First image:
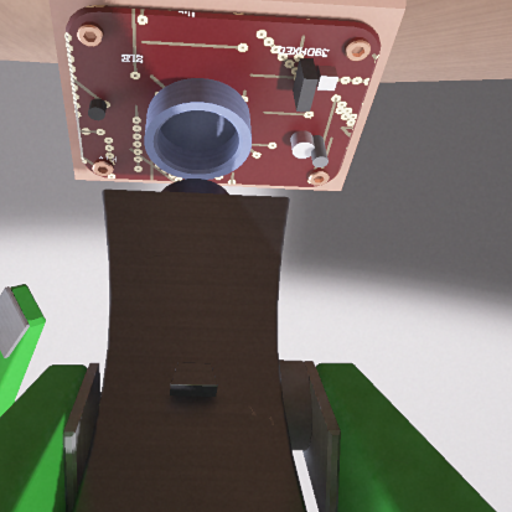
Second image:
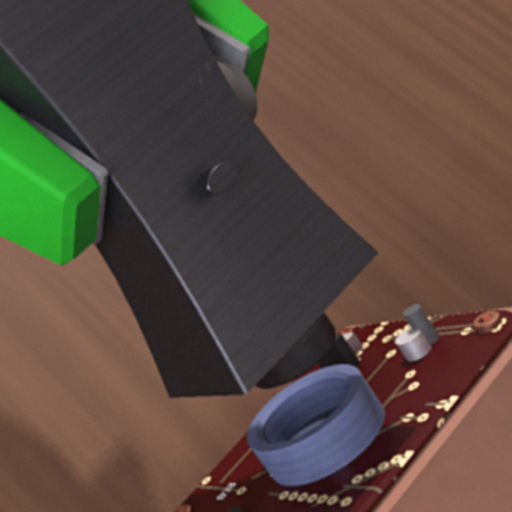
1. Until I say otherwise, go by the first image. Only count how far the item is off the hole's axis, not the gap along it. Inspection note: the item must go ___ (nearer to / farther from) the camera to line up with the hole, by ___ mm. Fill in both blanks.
Nearer to, 7.3 mm
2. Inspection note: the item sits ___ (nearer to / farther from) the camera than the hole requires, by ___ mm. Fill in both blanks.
Farther from, 7.3 mm
